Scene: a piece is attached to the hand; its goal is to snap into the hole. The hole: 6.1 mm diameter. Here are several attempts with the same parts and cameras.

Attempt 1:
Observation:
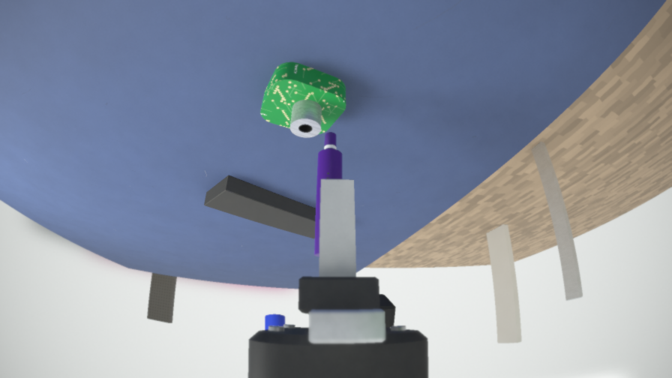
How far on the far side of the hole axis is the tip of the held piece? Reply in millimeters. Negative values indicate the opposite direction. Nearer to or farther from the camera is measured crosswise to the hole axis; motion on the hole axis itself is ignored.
3.7

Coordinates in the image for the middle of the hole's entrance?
(305, 128)

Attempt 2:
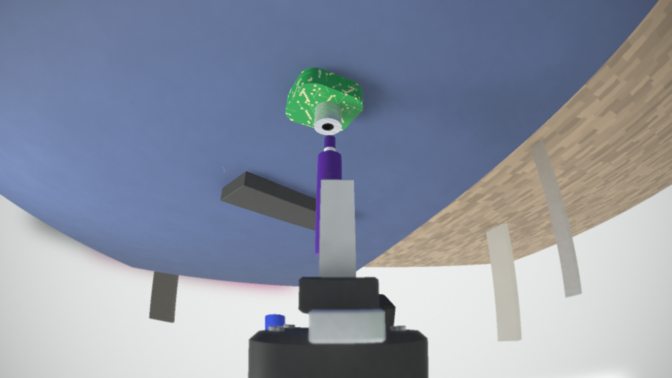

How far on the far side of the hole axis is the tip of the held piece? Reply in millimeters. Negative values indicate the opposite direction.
-5.6

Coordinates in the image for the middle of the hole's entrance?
(327, 127)

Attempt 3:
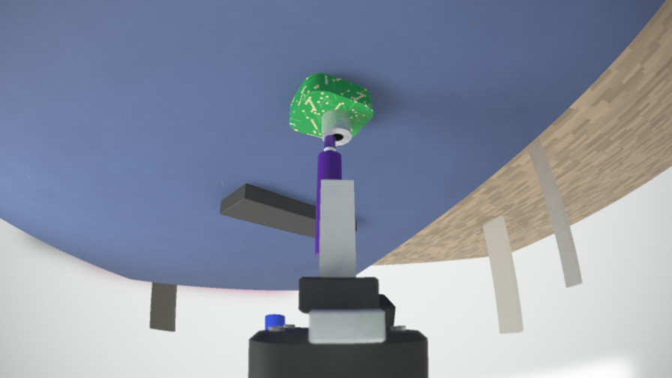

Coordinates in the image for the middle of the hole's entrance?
(337, 137)

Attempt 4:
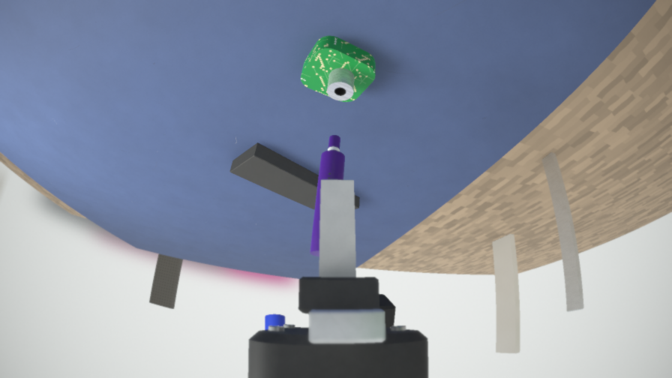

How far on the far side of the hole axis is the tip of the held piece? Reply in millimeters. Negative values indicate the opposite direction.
1.2

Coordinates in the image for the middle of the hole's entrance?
(340, 91)

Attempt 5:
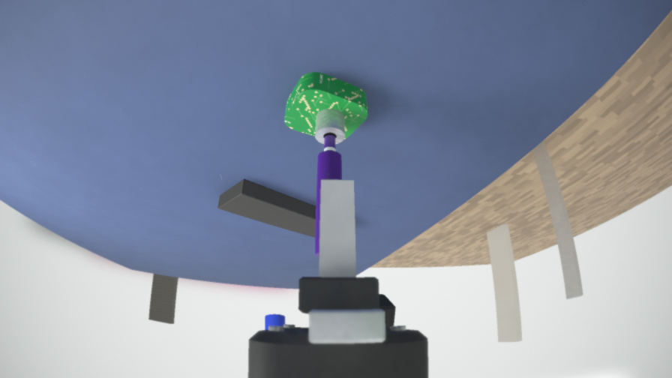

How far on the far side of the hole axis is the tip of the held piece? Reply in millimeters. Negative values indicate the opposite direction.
0.0

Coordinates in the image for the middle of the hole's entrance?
(329, 136)

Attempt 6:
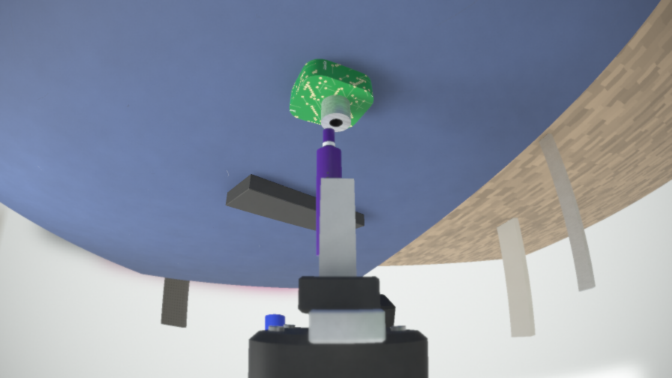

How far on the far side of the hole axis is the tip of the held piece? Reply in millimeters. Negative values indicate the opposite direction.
-1.3

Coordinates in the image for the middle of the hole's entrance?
(336, 122)

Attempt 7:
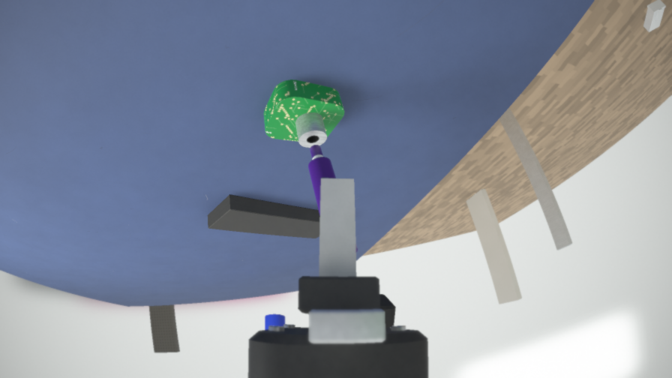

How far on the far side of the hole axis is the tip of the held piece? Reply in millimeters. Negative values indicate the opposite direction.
1.3

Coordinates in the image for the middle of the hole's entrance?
(312, 139)

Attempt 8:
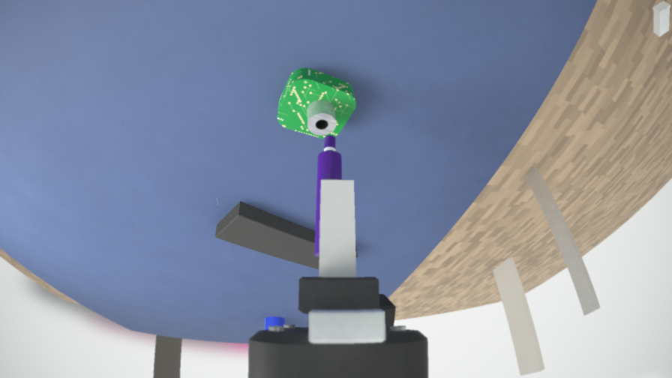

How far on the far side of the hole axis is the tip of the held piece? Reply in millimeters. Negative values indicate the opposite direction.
1.4

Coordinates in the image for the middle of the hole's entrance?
(321, 124)
